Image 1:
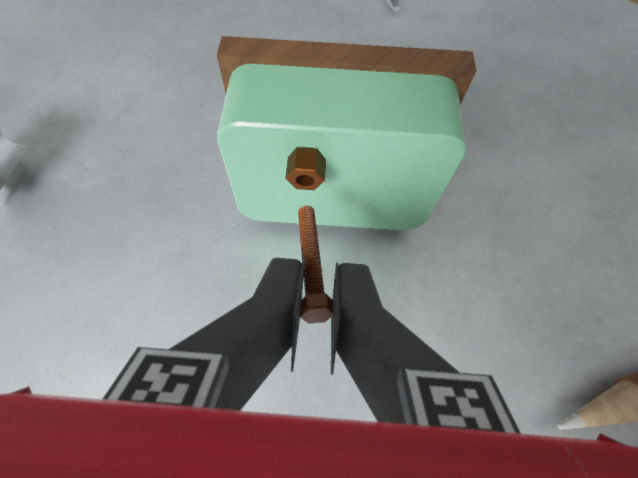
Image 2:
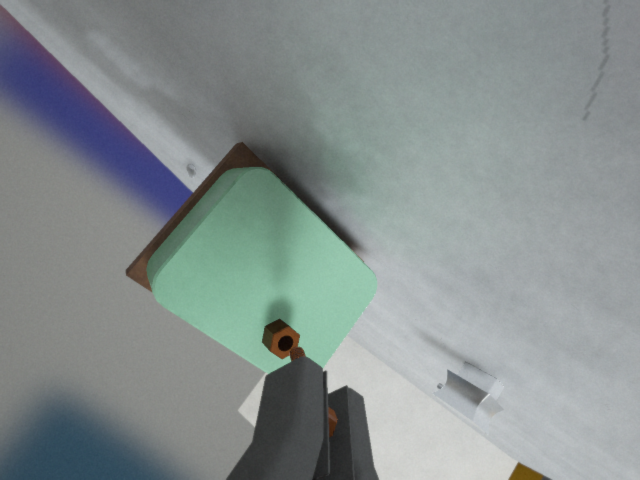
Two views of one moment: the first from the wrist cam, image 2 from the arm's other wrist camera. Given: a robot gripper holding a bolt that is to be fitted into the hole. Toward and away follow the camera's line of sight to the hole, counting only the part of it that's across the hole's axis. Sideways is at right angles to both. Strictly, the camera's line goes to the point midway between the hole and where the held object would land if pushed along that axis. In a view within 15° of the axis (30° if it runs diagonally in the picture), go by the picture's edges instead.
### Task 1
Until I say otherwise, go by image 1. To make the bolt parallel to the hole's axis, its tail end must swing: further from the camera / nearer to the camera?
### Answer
Further

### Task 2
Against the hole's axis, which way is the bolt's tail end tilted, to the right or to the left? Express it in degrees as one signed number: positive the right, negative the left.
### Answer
8
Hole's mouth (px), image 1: [304, 180]
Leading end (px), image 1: [306, 211]
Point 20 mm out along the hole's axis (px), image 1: [300, 229]
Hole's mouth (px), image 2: [285, 343]
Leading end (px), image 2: [296, 352]
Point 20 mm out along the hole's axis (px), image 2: [306, 364]
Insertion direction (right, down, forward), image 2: [-0.46, -0.15, 0.87]
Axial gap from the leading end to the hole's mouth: 12.4 mm
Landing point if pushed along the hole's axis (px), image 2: [284, 340]
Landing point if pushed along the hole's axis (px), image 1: [308, 181]

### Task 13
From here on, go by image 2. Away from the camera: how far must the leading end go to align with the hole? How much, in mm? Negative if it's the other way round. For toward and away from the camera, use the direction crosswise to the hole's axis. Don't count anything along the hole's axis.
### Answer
1.4
